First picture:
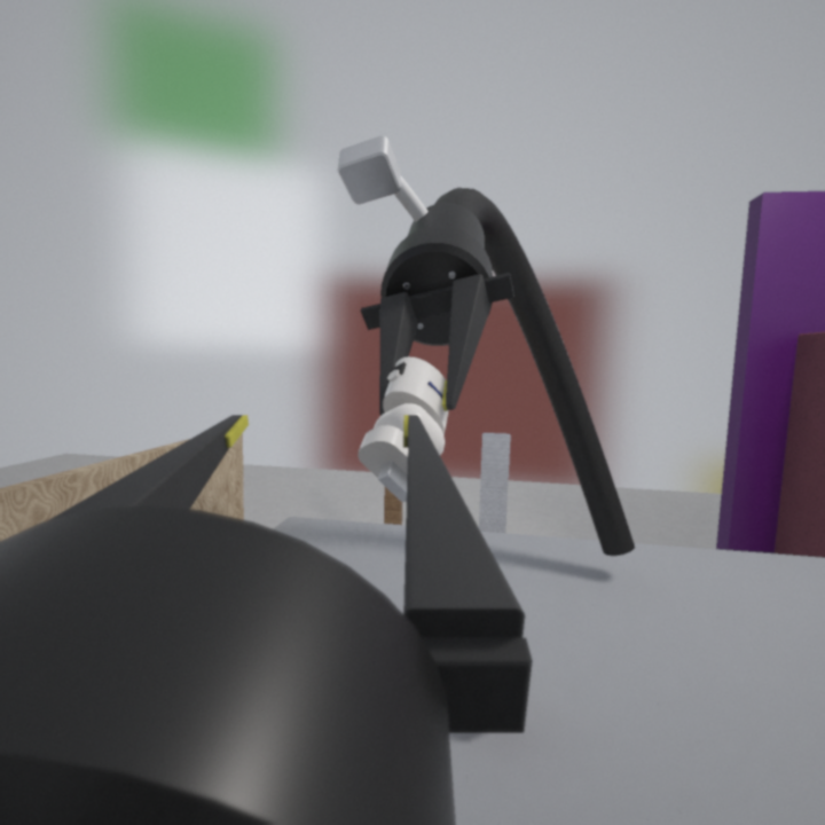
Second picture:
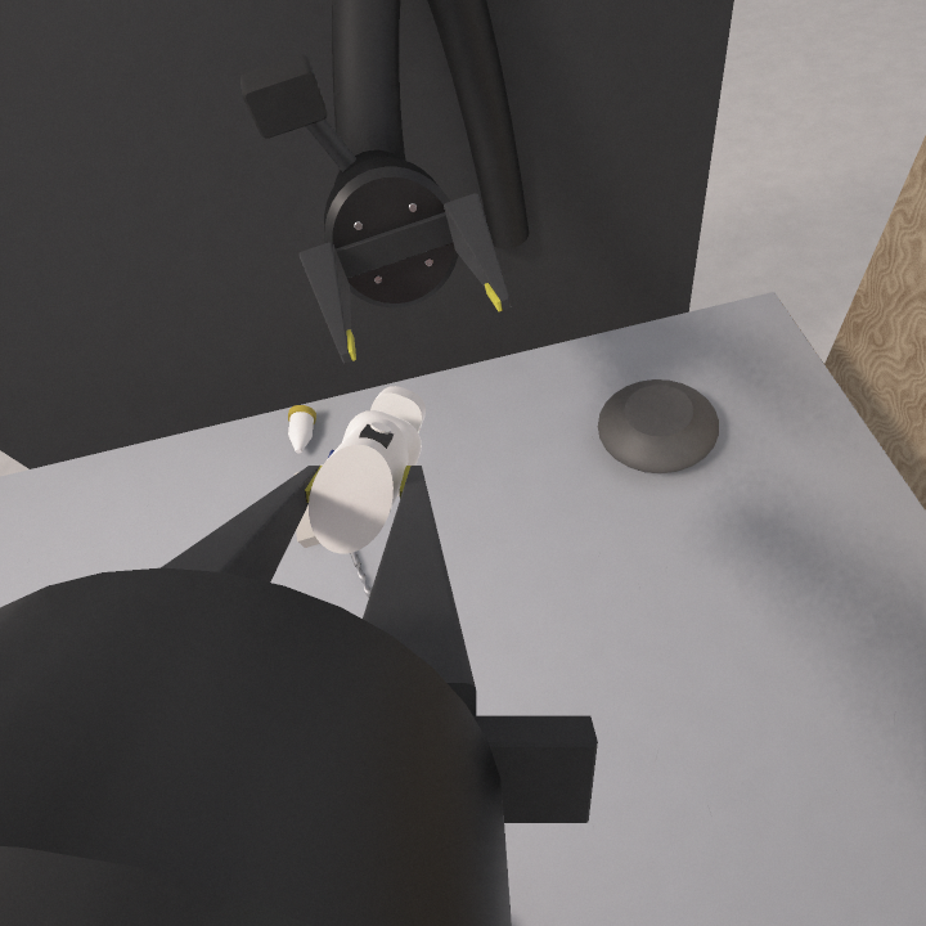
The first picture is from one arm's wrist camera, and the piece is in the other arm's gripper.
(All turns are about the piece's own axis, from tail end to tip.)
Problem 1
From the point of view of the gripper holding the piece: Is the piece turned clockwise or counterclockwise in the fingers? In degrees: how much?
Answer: Clockwise, 21°
